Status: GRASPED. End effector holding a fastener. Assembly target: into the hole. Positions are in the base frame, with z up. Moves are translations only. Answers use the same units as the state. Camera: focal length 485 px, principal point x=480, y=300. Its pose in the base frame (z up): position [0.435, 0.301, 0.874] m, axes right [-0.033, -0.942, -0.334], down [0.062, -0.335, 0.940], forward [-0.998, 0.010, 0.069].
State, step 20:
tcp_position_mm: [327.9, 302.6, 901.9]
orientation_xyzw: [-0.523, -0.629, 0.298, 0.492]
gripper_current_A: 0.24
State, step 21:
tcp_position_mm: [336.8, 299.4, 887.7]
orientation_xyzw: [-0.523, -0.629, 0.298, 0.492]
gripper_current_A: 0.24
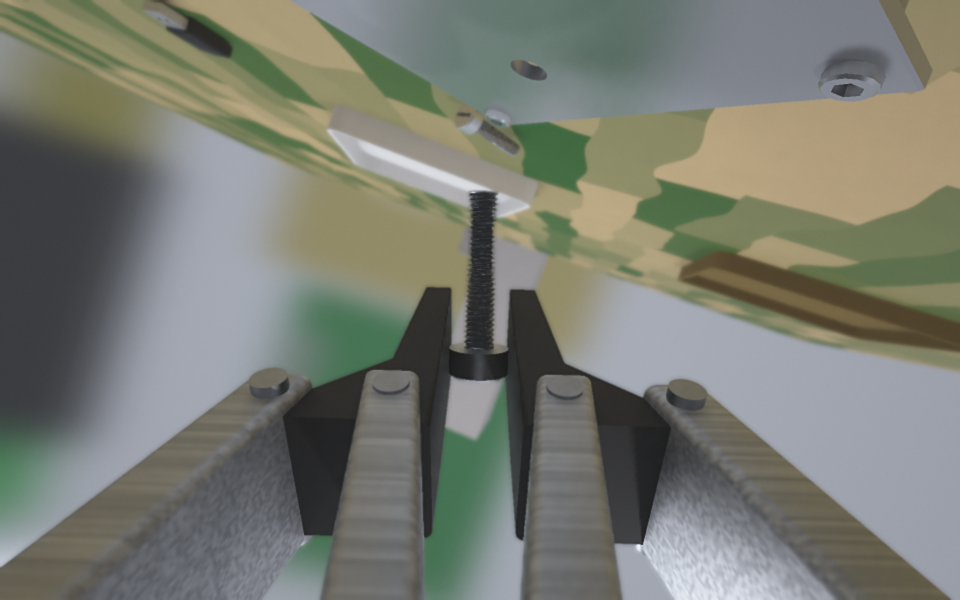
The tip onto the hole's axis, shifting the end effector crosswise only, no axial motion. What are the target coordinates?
[336.8, 298.9, 887.7]

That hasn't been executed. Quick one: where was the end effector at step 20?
[327.9, 302.6, 901.9]

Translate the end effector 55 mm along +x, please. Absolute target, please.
[391.8, 299.4, 887.7]

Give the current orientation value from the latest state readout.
[-0.523, -0.629, 0.298, 0.492]
